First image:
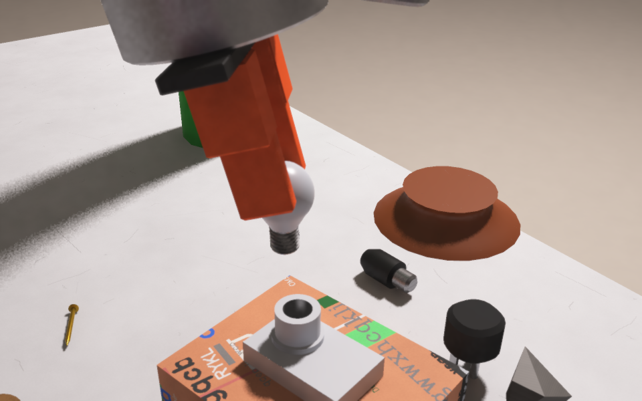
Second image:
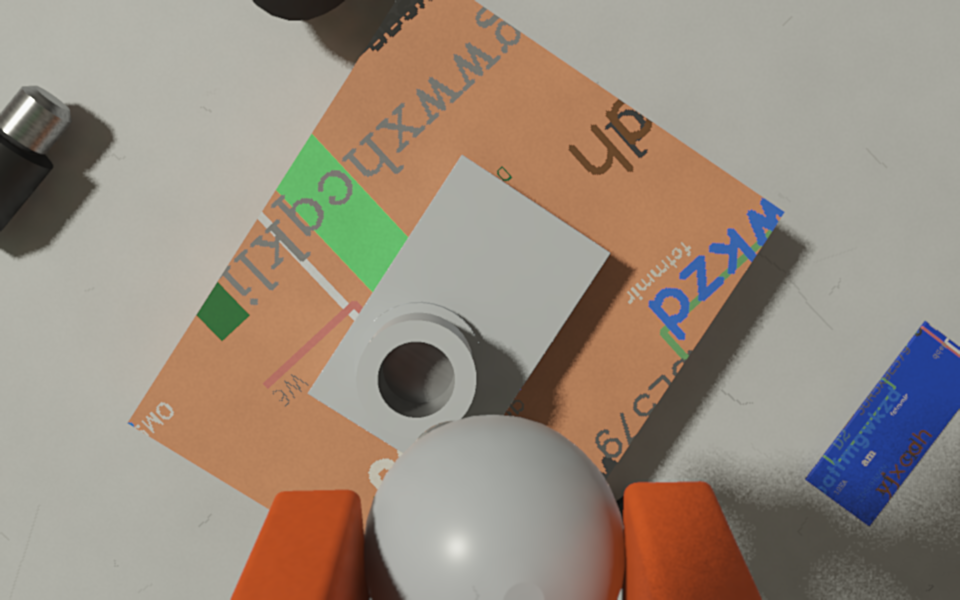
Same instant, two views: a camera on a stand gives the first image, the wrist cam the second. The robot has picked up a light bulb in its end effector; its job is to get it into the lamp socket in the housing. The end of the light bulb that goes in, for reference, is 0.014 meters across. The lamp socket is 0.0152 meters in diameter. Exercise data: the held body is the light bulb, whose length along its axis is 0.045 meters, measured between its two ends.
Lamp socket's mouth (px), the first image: (297, 308)
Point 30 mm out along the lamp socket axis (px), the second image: (409, 414)
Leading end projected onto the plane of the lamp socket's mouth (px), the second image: (451, 402)
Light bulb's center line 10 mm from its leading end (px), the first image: (284, 229)
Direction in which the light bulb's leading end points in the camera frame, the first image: [0.00, 0.78, 0.62]

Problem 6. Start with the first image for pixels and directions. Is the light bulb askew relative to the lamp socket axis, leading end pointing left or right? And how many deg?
1 degree right

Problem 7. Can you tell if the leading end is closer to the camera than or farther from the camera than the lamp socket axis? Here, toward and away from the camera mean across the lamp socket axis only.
Closer

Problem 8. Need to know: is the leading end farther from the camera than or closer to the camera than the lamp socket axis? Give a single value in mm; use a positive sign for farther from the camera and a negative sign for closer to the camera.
-6
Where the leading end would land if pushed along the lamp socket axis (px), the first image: (286, 316)

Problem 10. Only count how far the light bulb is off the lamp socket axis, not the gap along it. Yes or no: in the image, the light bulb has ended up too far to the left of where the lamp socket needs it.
Yes

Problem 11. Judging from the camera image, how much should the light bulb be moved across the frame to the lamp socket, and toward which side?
6 mm toward the right
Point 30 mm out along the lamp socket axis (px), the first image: (297, 260)
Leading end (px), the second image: (452, 465)
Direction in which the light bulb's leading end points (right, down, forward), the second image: [-0.18, -0.08, 0.98]

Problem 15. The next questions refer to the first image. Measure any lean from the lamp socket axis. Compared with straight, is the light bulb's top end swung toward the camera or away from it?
The top end is swung toward the camera.
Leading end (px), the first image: (285, 245)
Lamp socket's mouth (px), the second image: (416, 379)

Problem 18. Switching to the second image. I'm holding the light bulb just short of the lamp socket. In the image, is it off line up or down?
down

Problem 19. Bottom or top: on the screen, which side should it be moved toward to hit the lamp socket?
top

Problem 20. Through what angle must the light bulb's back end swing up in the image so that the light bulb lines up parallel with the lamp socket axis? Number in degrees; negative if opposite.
0
